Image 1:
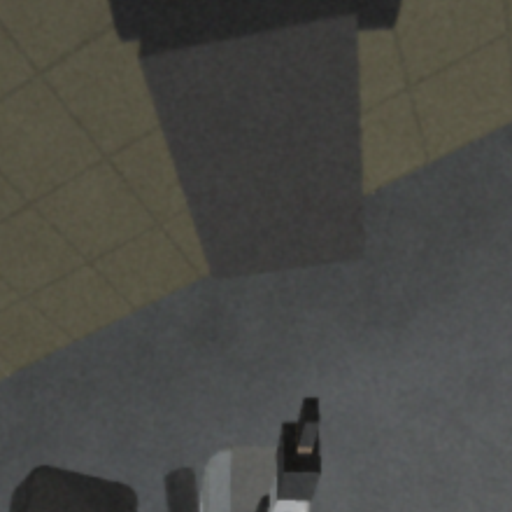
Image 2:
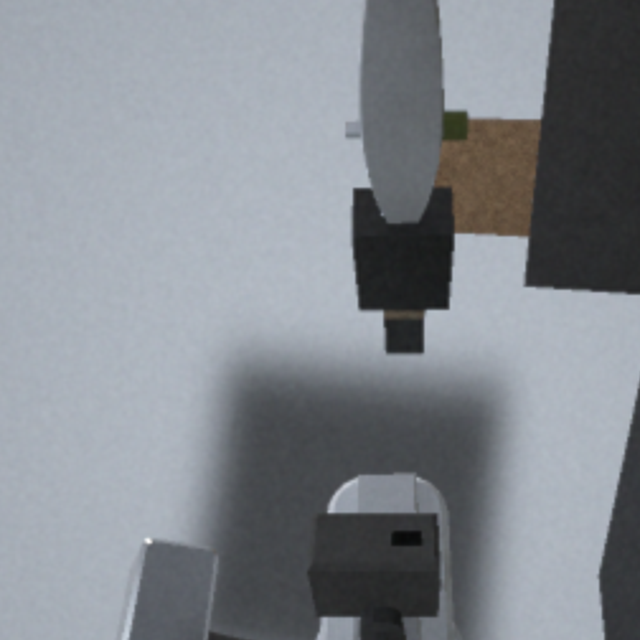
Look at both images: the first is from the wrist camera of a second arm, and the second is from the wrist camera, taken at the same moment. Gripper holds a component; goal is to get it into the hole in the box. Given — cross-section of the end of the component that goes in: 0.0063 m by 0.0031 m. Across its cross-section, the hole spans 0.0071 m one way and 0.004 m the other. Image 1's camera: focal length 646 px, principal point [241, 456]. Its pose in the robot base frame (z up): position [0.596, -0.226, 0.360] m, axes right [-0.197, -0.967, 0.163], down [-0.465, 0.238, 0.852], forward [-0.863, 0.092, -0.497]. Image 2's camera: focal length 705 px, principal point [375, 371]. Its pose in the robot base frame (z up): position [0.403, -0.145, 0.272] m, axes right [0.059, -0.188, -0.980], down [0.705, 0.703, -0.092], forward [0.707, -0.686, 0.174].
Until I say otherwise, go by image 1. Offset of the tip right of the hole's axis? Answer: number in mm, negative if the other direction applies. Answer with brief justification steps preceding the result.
Tip at [311, 409], hole at [280, 129]
Gap along the axis ≈ 64.1 mm
Pushed straight in, it lands at [259, 134]
Its miss has a component of 21.8 px left
Scale that way ≈ 8.5 px/mm
Offset = 21.8 / 8.5 = 2.6 mm
Answer: -2.6

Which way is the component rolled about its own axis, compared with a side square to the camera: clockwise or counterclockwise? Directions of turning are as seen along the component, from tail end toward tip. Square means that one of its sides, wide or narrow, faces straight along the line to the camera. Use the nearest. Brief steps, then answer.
Across its tip, its midline runs from [304, 409] to [319, 409]
Square to the camera, that would run from [304, 407] to [319, 411]
So it's rolled about 16° clockwise
Answer: Clockwise

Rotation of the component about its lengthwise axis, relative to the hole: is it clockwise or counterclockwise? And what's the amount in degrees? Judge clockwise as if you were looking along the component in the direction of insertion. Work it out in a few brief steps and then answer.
Across its tip, its midline runs from [304, 409] to [319, 409]
Matched to the hole, that would run from [304, 409] to [319, 409]
So it's rolled about 0°
Answer: 0°

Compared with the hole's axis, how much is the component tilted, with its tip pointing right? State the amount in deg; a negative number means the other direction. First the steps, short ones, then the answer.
Tip at [311, 409]
50 mm back along its center line: [285, 504]
If it were straight, that would be at [329, 503]
The difference has a component of 43.6 px left
At about 3.66 px/mm, that's 43.6 / 3.66 = 11.9 mm
Its tail end leans asin(11.9 / 50) = 14° that way, so its tip points right
Answer: 14

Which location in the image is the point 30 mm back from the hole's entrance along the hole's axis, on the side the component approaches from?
[307, 297]

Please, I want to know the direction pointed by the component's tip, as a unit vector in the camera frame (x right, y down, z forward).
[0.05, -0.46, -0.89]

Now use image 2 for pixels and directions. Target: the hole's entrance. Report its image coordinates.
[406, 538]

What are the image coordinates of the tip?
[404, 347]

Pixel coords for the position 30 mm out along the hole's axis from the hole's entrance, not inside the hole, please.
[406, 460]

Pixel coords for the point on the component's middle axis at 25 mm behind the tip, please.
[403, 247]

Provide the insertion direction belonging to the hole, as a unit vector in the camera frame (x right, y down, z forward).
[0.04, 0.70, 0.71]

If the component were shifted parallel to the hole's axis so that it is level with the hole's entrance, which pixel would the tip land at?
[406, 548]

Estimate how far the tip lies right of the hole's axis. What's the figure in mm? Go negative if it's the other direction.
-0.1

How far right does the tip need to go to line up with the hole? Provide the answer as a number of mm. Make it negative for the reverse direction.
0.1

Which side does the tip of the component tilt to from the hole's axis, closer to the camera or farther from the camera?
Farther

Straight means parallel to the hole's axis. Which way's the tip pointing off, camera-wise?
Away from the camera.
